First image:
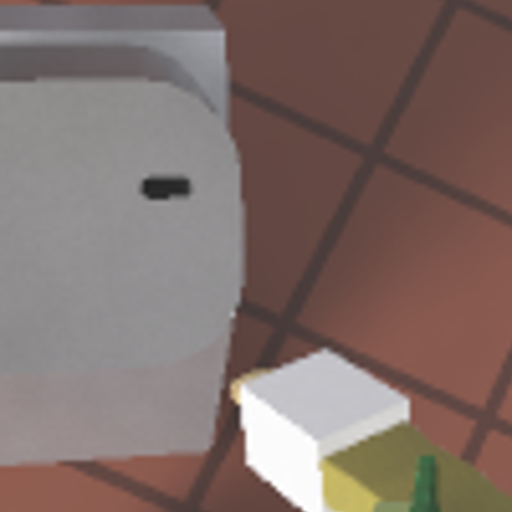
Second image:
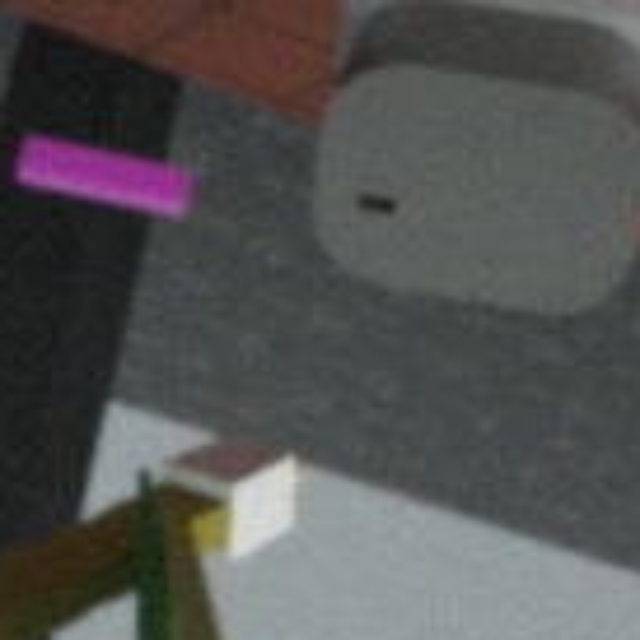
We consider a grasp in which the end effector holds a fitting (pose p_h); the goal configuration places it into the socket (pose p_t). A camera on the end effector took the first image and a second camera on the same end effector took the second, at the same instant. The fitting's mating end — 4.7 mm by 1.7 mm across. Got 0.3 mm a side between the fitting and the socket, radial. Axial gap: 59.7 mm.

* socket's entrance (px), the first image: (166, 187)
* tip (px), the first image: (250, 379)
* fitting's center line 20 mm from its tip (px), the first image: (403, 489)
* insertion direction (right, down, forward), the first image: [-0.30, -0.37, 0.88]
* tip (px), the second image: (288, 465)
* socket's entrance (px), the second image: (375, 203)
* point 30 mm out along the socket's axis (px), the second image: (337, 327)
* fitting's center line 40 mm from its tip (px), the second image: (26, 595)
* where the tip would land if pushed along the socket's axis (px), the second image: (372, 193)
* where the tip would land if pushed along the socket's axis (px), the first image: (172, 200)
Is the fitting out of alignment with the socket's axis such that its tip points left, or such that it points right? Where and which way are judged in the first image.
left
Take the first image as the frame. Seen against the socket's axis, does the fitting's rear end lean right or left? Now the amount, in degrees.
right, 26 degrees
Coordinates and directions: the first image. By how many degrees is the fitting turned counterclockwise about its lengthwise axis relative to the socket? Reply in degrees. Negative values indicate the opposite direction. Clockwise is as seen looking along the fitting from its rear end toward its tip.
+8
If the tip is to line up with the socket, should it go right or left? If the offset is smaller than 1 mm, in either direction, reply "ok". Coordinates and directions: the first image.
ok
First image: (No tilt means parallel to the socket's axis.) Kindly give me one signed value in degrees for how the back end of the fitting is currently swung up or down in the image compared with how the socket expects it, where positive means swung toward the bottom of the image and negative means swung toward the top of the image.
+10°
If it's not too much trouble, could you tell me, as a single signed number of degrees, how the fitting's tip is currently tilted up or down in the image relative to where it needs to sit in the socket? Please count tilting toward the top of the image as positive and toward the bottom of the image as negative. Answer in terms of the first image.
+10°
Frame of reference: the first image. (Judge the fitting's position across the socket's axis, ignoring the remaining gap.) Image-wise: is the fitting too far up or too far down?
Too far down
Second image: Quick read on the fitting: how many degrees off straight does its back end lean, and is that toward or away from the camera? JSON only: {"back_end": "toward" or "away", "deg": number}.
{"back_end": "toward", "deg": 7}
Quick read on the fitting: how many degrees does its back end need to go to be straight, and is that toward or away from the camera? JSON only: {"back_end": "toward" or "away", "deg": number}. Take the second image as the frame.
{"back_end": "away", "deg": 7}
